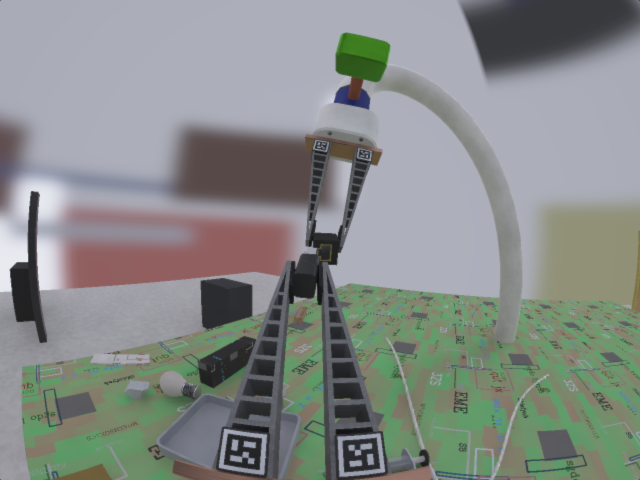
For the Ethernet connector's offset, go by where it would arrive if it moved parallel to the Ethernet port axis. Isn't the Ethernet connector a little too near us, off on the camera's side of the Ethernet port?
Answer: Yes
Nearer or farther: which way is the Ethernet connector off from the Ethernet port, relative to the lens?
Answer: Nearer
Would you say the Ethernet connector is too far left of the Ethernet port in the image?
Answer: Yes
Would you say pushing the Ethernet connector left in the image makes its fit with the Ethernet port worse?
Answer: Yes
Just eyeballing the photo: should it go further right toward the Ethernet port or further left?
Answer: It should go further right.
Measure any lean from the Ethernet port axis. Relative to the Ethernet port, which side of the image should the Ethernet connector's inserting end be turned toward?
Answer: Left
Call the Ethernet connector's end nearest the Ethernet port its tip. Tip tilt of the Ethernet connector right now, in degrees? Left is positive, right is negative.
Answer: -7°
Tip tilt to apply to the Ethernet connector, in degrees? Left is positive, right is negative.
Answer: +7°
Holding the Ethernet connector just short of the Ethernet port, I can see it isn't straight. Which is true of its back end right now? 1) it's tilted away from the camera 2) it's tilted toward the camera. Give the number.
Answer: 1
